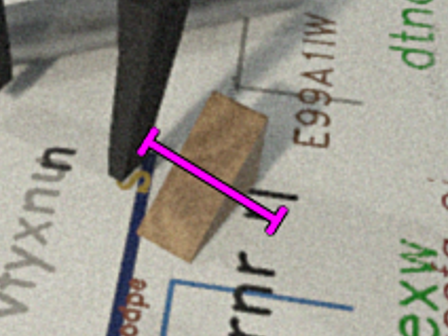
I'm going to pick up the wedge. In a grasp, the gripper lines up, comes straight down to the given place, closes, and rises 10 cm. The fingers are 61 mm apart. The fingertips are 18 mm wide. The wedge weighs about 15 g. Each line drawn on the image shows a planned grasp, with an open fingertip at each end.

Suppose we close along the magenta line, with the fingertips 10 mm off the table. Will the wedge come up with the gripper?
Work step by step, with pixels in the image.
Open fingertips: [147, 141] and [276, 220]
Way in: clear.
The fingers overlap it by 24 mm from their tips.
Width at the pads: 24 mm
Once gripped, the pads press on it head-on.
Weight: about 15 g
Center of mass: [210, 175], 1 mm horizontally from the middle of where it's gripped
The pads can hold that.
Answer: Yes
